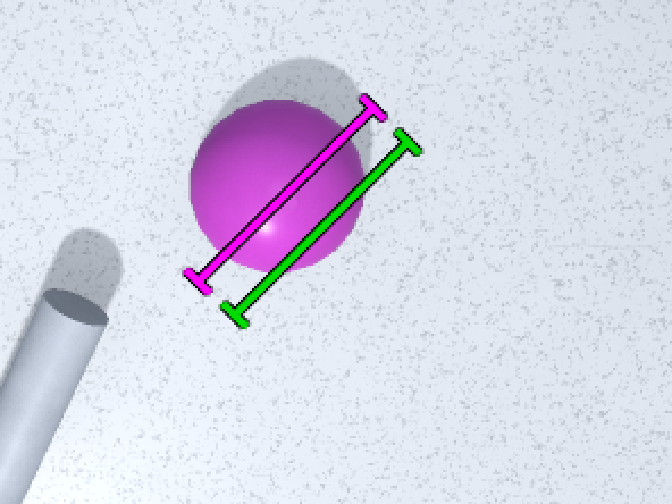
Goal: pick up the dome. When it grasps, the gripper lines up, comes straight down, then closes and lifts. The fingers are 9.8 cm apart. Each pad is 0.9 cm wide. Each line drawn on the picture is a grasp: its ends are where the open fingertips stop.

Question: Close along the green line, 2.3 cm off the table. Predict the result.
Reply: It slips out of the fingers as they lift.
